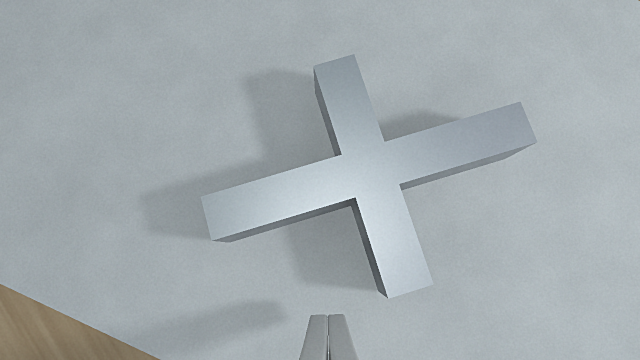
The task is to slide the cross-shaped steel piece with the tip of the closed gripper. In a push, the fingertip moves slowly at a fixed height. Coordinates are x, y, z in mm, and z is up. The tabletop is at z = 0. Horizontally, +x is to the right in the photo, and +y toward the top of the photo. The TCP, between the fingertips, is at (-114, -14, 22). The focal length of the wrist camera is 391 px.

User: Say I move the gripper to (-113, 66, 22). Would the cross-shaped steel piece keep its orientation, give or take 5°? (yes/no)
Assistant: no

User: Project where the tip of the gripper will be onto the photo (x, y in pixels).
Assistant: (329, 132)

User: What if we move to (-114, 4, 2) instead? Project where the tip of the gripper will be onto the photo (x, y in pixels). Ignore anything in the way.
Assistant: (327, 274)

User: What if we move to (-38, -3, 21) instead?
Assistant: (516, 297)
